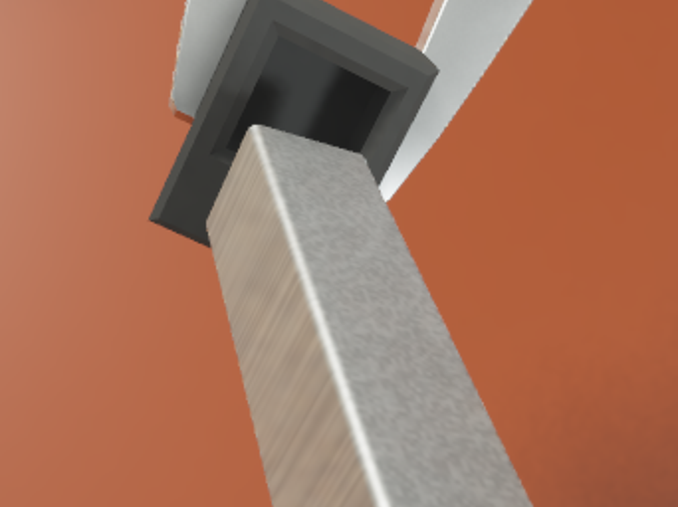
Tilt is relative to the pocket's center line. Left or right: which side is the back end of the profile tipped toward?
Right

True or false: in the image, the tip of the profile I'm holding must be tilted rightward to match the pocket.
True

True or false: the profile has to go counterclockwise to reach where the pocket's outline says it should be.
False.

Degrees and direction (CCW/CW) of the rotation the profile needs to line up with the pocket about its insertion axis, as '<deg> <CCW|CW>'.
4 CW

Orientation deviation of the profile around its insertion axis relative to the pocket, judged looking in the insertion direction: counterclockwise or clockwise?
counterclockwise

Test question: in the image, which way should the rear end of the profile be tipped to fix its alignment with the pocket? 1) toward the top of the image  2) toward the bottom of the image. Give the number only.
1

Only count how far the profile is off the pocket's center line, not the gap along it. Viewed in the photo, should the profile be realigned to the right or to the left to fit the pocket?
Right

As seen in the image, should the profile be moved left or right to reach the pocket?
Right

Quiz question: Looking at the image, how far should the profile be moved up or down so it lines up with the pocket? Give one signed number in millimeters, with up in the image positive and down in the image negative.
+9 mm

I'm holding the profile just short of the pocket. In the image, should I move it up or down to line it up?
up

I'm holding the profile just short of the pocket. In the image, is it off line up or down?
down
